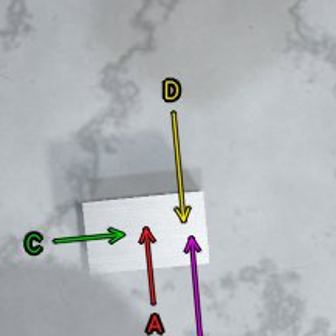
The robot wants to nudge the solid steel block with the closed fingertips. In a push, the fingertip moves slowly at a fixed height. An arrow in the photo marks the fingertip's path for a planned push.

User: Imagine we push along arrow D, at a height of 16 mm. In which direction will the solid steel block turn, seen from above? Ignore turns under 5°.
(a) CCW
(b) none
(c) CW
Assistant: c
